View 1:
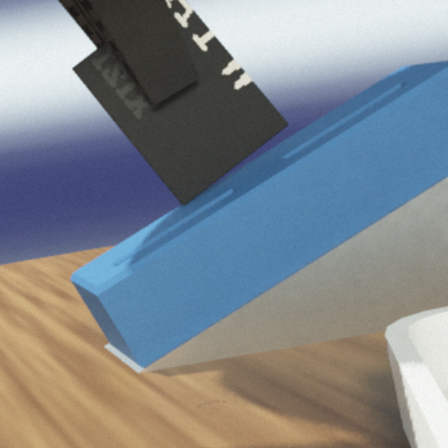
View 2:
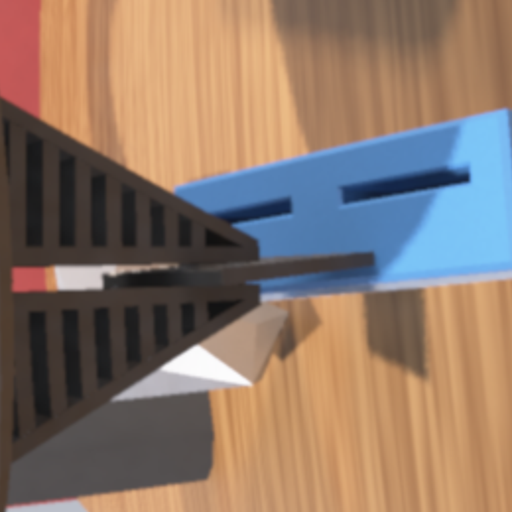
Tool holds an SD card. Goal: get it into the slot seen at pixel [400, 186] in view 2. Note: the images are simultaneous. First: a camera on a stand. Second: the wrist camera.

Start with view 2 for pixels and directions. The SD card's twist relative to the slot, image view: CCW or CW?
CW
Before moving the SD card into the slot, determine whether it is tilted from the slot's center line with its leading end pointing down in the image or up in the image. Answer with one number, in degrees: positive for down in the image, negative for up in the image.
-2.6
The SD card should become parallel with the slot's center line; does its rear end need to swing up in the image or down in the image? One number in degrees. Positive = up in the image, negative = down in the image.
+2.6
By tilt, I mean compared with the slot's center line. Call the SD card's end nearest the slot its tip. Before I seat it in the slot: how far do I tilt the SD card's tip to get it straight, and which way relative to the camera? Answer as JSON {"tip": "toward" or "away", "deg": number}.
{"tip": "toward", "deg": 6.6}
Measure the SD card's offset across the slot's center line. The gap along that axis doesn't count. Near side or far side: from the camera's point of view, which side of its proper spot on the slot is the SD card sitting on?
Far side
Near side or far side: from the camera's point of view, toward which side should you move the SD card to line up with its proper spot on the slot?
Near side
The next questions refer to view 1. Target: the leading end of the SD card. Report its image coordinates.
(235, 165)
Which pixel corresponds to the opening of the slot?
(174, 227)
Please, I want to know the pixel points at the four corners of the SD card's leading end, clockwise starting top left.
(182, 205), (285, 124), (289, 124), (184, 206)
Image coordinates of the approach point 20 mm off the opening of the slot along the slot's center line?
(112, 128)
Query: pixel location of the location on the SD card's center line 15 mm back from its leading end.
(182, 100)
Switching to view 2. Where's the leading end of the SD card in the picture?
(312, 261)
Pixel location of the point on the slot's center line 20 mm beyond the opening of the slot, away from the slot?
(299, 180)
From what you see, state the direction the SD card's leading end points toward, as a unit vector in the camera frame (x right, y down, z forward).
[0.47, -0.05, 0.88]
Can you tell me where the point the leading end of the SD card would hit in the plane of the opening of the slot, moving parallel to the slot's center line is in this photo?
(319, 261)
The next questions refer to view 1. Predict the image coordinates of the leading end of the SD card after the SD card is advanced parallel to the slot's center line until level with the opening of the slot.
(240, 172)
